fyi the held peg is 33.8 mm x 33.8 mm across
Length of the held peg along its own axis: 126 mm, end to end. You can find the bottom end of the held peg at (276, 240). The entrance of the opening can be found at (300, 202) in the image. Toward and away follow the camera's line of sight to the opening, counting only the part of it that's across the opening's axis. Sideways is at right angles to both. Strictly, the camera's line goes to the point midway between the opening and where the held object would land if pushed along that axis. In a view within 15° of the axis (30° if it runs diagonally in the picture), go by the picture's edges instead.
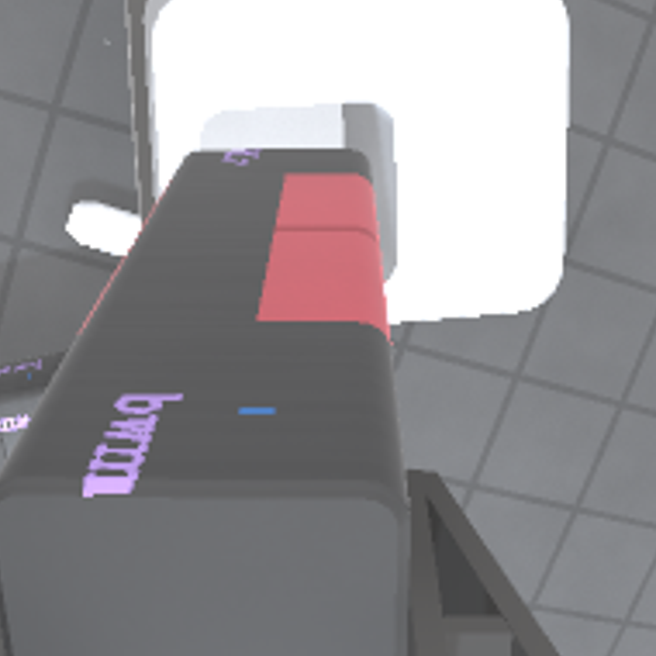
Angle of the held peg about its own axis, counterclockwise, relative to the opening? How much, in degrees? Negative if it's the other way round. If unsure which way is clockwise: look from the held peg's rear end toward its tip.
-1
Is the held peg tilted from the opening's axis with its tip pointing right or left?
Right
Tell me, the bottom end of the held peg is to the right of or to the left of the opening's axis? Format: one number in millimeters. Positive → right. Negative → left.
-8
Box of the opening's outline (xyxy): [197, 100, 397, 303]
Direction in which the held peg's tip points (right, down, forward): [0.00, -0.34, 0.94]
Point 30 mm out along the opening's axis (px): (327, 242)
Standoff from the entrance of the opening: 19 mm
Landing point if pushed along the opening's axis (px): (263, 214)
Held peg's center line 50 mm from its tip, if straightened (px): (324, 333)
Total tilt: 11°
